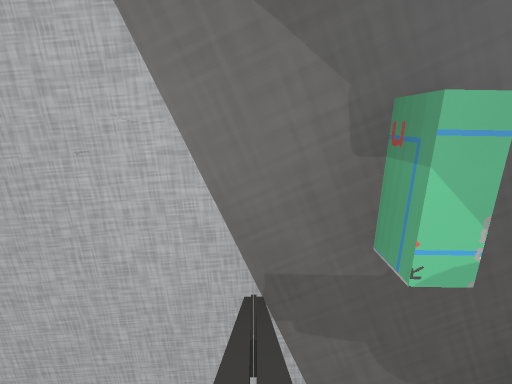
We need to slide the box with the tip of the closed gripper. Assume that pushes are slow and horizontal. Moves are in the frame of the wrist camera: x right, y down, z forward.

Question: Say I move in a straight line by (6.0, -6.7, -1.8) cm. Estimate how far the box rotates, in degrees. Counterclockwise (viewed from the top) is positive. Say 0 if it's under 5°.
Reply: -17

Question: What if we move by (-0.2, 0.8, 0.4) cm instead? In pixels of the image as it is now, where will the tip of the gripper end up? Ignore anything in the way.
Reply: (249, 325)

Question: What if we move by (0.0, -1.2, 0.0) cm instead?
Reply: (253, 280)

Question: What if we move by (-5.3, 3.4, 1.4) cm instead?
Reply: (135, 372)

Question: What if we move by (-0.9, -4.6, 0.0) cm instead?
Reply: (231, 196)
